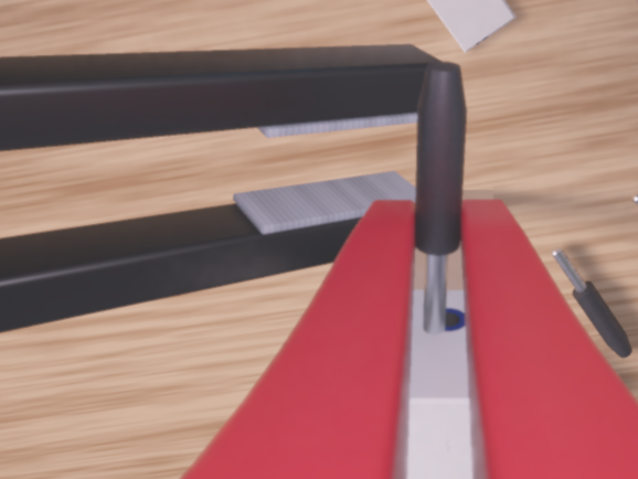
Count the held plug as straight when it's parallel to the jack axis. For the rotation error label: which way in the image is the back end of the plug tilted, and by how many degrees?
Right, 2°
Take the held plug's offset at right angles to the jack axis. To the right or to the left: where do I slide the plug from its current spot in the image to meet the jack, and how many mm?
To the right, 3 mm
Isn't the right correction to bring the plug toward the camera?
No
